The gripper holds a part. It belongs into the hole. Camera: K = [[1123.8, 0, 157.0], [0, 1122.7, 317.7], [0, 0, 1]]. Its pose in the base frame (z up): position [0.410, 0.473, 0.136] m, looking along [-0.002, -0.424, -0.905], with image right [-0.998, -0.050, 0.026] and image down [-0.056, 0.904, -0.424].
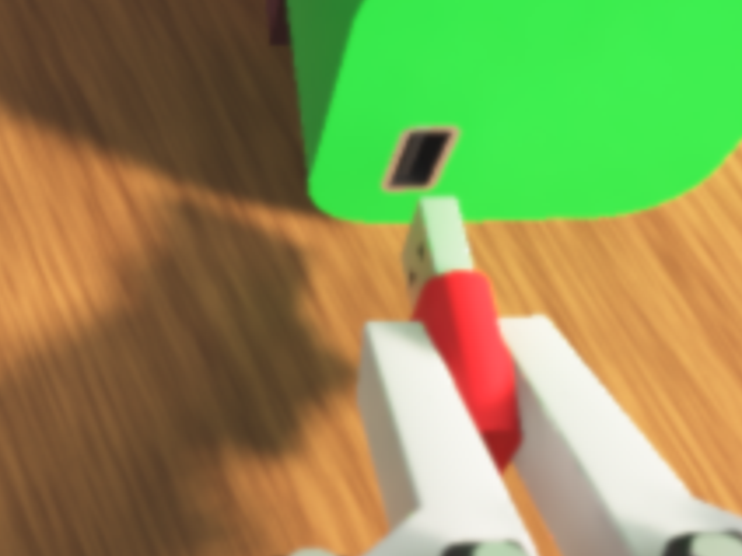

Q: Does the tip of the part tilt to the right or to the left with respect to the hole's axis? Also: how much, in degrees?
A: 2.4° left
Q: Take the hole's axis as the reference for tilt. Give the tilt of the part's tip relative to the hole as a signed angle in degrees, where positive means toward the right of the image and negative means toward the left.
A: -2.4°
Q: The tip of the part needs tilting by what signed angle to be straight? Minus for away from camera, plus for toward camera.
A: +7.7°
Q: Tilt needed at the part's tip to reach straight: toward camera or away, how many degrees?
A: Toward, 7.7°
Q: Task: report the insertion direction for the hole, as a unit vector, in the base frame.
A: [0.10, -1.00, 0.00]
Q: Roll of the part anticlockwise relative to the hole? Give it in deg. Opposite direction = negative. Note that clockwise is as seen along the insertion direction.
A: +0.3
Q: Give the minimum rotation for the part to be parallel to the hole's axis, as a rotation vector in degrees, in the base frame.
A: [-8, -1, 0]
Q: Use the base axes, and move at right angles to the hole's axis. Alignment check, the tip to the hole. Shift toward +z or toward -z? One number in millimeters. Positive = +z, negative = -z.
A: +1.6
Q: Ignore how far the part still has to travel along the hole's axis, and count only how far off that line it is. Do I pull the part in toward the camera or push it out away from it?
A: Pull it in toward the camera, 1.5 mm.
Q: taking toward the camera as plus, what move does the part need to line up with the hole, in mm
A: +1.5 mm
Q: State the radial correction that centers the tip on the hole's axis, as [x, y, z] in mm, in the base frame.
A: [0.0, 0.0, 1.6]
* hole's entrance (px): (419, 160)
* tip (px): (426, 226)
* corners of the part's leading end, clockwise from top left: (418, 196), (455, 195), (433, 254), (399, 255)
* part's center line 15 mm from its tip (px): (449, 328)
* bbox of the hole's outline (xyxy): [387, 130, 452, 187]
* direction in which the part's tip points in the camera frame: [-0.05, -0.84, 0.55]
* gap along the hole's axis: 8.8 mm
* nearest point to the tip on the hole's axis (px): (429, 220)
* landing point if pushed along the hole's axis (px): (416, 166)
